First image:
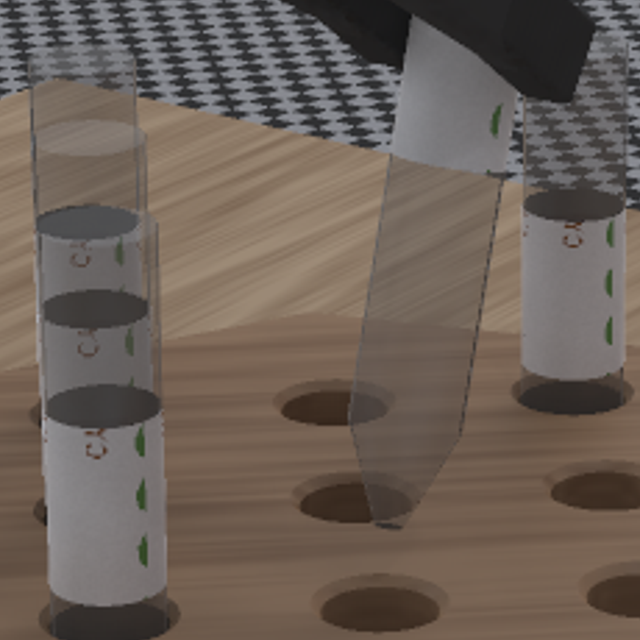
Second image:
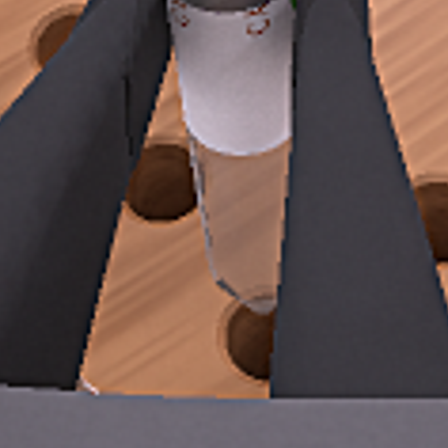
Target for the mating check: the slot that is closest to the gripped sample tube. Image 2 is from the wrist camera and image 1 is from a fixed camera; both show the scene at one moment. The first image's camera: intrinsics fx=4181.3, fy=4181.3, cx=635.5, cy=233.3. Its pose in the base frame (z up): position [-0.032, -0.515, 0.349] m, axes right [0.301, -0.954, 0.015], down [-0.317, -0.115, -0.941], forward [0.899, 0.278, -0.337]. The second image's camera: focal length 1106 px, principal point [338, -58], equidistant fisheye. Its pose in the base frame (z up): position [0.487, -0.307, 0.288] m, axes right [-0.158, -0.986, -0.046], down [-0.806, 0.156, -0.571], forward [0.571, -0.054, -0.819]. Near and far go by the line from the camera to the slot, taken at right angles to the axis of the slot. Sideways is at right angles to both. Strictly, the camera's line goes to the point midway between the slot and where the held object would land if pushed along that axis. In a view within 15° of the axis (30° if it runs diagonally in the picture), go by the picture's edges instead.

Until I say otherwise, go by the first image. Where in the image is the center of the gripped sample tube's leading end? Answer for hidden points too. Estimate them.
[388, 526]
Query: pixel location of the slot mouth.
[380, 602]
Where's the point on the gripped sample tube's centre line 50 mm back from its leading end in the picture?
[437, 226]
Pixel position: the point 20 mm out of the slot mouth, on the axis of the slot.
[379, 489]
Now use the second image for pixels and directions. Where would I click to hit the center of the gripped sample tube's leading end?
[263, 304]
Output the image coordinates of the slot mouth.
[270, 335]
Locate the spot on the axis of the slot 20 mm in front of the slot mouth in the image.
[259, 309]
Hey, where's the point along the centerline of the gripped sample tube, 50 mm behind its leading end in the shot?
[247, 150]
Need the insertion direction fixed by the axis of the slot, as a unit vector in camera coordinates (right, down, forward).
[0.05, 0.57, 0.82]
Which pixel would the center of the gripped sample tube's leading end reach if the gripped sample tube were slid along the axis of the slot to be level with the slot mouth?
[269, 320]
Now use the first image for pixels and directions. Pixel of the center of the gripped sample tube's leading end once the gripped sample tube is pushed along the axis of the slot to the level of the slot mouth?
[388, 594]
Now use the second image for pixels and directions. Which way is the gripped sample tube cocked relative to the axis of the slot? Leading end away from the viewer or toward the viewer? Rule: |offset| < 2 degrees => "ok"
Toward
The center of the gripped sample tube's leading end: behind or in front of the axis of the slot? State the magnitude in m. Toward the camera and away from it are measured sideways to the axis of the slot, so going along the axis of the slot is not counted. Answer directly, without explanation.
Behind, 0.0031 m
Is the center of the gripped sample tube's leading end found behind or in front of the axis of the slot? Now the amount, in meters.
Behind, 0.0031 m
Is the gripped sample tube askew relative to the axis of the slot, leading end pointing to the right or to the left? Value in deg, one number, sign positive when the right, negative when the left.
-8
